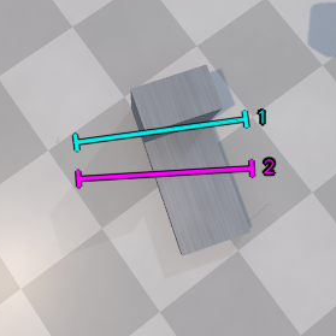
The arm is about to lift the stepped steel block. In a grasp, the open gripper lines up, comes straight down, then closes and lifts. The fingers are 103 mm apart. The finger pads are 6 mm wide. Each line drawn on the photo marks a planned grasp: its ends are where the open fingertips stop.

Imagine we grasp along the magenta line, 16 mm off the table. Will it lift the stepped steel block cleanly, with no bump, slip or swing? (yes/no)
no
